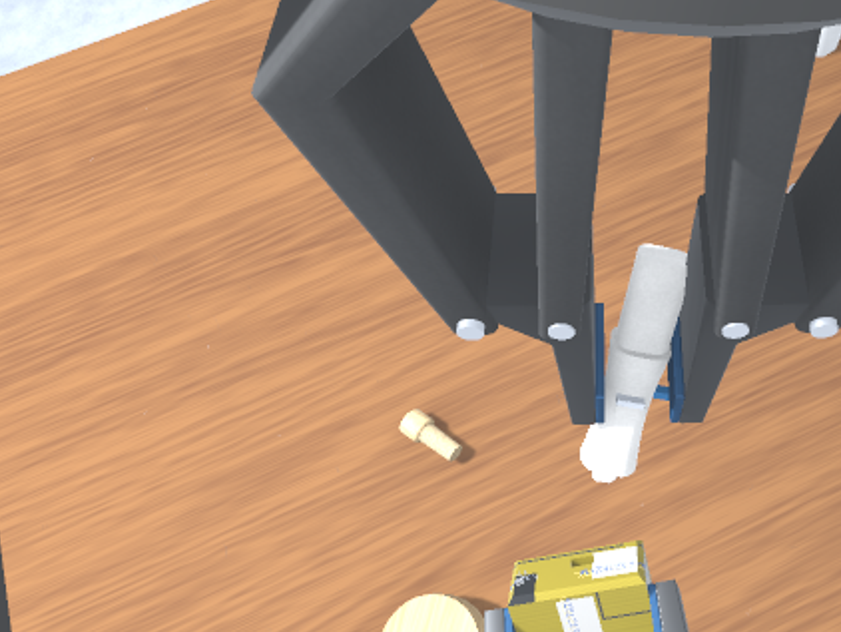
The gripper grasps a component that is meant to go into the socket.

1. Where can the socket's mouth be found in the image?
(582, 561)

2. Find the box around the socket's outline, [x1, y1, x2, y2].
[570, 555, 594, 567]

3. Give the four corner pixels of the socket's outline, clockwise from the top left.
(570, 559), (594, 555), (593, 563), (570, 567)

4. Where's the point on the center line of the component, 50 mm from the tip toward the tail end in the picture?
(650, 311)

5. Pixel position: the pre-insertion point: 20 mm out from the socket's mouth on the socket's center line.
(566, 503)

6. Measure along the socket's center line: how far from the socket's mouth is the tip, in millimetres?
28 mm

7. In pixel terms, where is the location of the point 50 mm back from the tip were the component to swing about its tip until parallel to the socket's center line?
(558, 298)

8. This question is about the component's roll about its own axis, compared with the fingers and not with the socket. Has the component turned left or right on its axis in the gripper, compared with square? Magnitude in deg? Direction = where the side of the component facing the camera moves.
Hard to tell from this view: probably between 7° left and 25° right. A closer look or another angle would help.

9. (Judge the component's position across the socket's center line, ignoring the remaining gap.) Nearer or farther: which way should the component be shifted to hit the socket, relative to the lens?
Farther

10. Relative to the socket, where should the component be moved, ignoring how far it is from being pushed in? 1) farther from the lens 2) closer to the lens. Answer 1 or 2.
1

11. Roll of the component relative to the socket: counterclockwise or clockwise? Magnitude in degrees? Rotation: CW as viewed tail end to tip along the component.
Can't tell exactly from this view: probably between 13° clockwise and 18° counterclockwise. I'd look again from closer, or from another side.

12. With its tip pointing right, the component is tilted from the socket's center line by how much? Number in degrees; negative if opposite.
-22

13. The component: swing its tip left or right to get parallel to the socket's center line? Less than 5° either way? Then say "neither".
Right

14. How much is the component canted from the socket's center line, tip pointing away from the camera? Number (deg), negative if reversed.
12

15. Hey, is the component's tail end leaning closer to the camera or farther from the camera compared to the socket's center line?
Closer

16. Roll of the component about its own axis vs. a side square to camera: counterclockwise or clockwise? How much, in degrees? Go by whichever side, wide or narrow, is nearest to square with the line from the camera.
Unclear from this view: probably between 16° clockwise and 15° counterclockwise. I'd look again from closer, or from another side.

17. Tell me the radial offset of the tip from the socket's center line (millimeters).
12 mm
